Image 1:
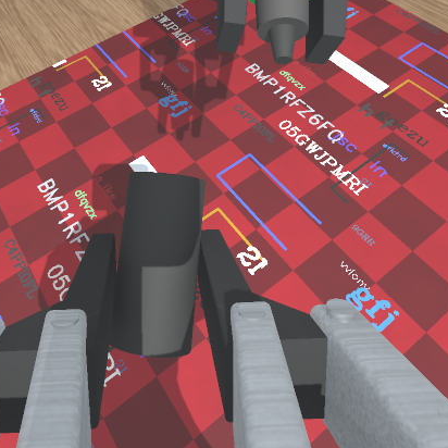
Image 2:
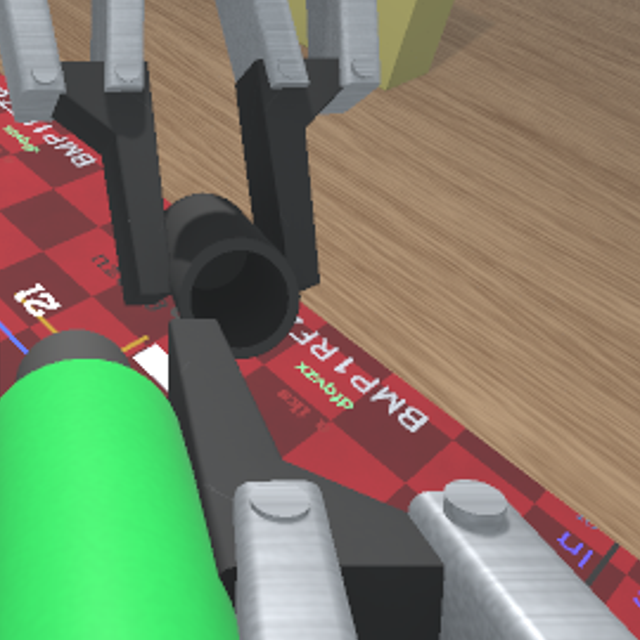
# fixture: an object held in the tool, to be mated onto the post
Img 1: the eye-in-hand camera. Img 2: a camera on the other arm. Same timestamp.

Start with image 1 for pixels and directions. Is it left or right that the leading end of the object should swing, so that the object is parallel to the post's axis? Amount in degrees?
3° left

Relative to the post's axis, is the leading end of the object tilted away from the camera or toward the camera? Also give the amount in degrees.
7° toward

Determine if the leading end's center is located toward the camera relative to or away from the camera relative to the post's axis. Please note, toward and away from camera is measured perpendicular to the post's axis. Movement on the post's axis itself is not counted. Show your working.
Image 1: leading end at (167, 177), post at (283, 60)
Image 2: leading end at (239, 299), post at (70, 349)
Let g be the gap along the axis, d the offset away from image 1's camera, and s the offset to the right in image 1
s ≈ -29.2 mm
In image 1 it looks 28.2 mm out along the axis: 0.88 g + 0.47 d + 0.06 s = 28.2
In image 2 it looks 4.5 mm out along the axis: 0.44 g - 0.87 d + 0.22 s = 4.5
Solving: g = 32.1 mm, d = 3.7 mm
Answer: Away
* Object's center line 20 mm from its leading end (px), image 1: (158, 258)
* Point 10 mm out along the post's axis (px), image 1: (284, 94)
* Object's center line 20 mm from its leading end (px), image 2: (218, 266)
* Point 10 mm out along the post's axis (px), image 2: (67, 315)
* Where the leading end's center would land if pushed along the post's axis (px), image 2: (294, 401)
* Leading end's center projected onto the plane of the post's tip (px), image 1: (175, 66)
